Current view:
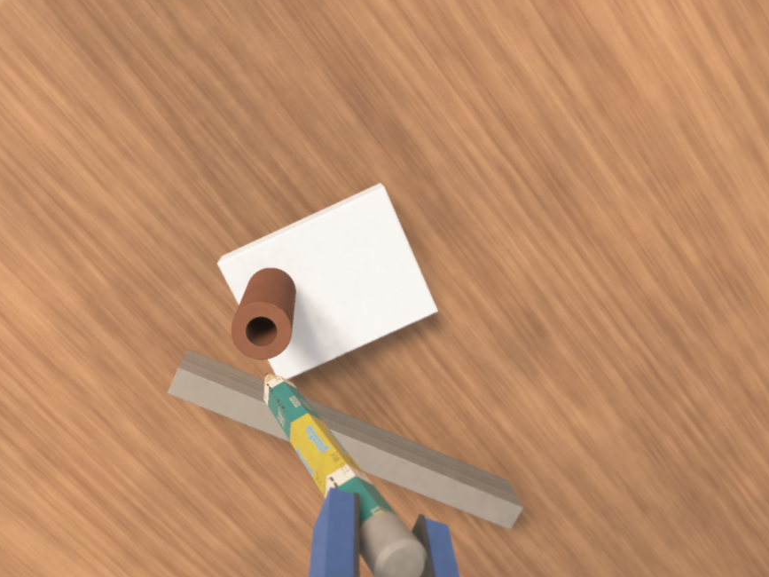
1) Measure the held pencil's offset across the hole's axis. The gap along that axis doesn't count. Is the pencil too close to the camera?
No.

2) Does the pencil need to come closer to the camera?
Yes.

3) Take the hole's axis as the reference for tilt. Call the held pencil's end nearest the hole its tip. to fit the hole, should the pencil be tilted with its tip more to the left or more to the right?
right

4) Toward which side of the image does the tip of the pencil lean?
Left

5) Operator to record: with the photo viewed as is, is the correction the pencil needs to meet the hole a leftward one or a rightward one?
Leftward

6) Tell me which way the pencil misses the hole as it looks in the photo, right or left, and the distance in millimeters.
Right, 5 millimeters

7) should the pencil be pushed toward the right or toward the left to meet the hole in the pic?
toward the left

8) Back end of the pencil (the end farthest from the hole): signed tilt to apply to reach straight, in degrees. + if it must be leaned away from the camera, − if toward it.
7°
